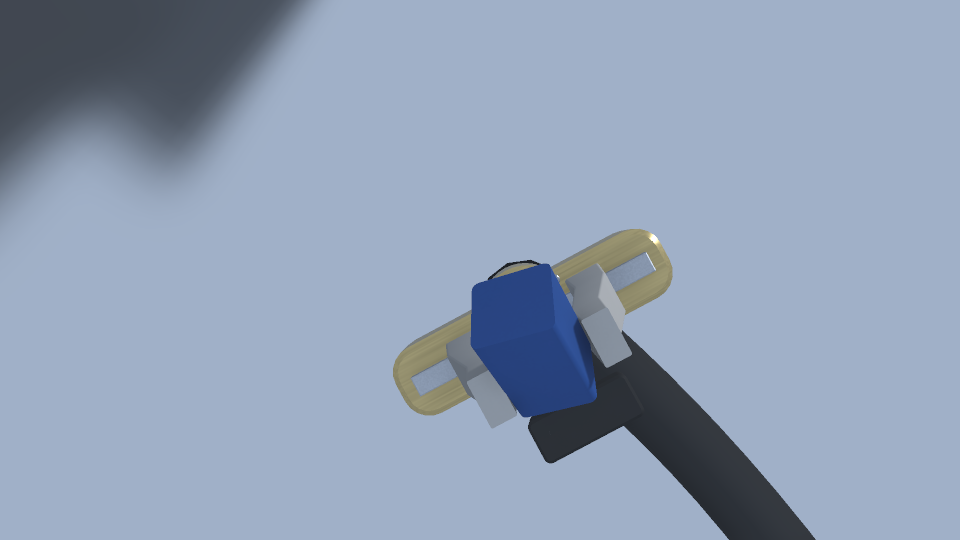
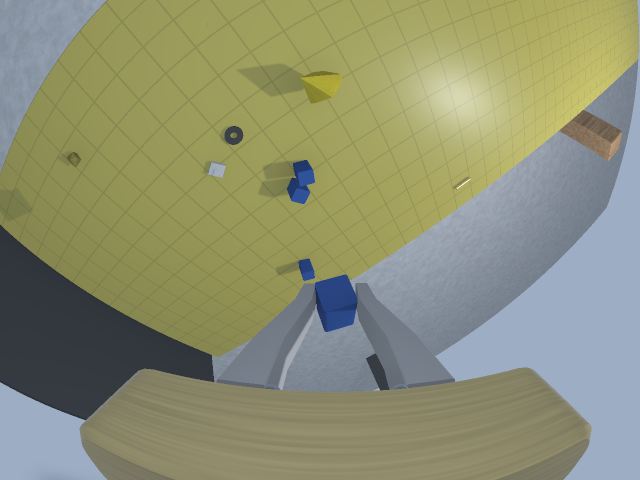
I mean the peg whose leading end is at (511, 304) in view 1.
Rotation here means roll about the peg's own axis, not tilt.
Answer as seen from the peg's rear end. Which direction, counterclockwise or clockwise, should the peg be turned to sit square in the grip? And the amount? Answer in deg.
18° clockwise
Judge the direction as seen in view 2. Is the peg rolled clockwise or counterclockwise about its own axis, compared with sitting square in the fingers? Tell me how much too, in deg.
18° counterclockwise
